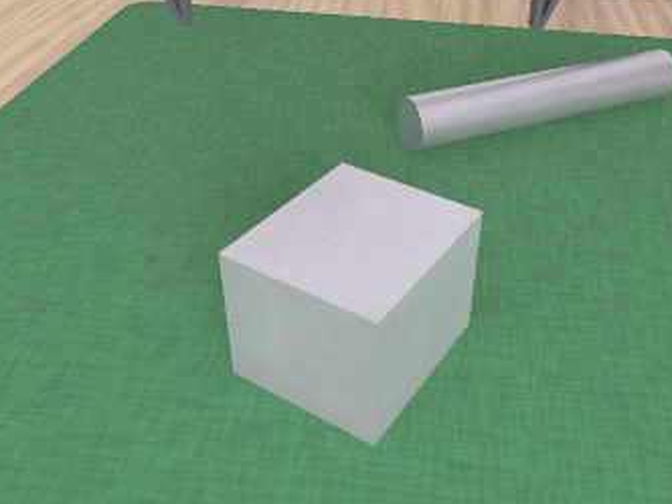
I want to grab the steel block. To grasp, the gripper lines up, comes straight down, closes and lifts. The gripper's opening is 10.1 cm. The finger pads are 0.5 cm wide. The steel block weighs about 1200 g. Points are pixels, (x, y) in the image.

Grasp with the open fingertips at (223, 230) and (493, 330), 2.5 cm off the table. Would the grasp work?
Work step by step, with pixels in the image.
Way in: clear.
The fingers overlap it by 2.3 cm from their tips.
Width at the pads: 5.3 cm
Once gripped, the pads press on it head-on.
Weight: about 1200 g
Center of mass: (356, 292), 0.4 cm horizontally from the middle of where it's gripped
The pads can hold that.
Answer: Yes
